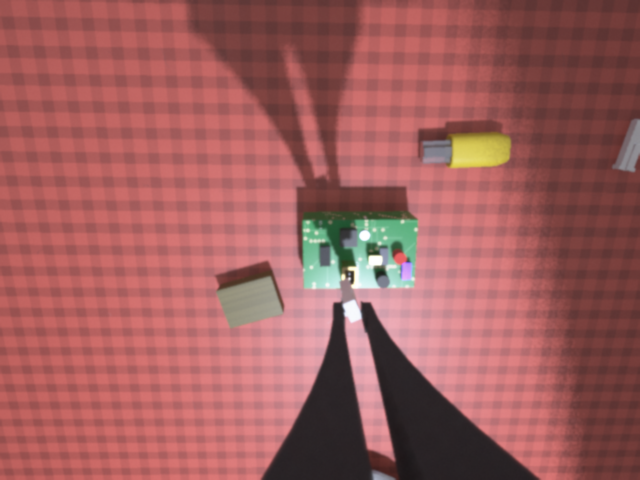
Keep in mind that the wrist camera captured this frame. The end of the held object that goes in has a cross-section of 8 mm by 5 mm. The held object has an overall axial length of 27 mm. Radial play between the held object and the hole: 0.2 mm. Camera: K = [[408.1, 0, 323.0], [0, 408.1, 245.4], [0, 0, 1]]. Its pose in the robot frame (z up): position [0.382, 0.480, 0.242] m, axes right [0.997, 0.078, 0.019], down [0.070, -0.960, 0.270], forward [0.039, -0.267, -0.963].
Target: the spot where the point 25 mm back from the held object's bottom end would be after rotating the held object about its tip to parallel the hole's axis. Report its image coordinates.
(350, 306)

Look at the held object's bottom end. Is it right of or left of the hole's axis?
Left

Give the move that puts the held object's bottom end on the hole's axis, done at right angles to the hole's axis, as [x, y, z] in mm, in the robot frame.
[2.4, 0.8, 0.0]

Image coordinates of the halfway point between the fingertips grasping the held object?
(351, 307)

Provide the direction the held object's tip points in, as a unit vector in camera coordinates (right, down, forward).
[-0.05, -0.31, 0.95]

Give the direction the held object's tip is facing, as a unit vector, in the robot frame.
[-0.03, 0.04, -1.00]

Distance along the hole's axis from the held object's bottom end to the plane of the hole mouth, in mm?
10.4 mm

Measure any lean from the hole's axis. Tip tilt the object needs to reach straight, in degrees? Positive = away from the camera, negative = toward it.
+3°

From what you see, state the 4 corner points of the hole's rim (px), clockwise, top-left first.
(344, 270), (354, 269), (354, 284), (344, 285)

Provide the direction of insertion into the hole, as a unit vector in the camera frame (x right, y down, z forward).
[-0.02, -0.27, 0.96]

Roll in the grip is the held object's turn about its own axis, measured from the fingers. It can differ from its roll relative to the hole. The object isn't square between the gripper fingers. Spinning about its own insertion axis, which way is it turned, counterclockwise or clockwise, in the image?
counterclockwise

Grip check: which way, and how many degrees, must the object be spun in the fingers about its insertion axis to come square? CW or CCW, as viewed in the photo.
CW 24°

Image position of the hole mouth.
(349, 277)

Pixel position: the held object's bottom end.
(346, 285)

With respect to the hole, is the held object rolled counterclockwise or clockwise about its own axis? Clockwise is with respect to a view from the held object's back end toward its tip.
Counterclockwise

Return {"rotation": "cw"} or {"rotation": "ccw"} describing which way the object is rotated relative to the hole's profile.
{"rotation": "ccw"}

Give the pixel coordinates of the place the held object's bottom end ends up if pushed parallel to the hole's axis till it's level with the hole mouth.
(344, 278)
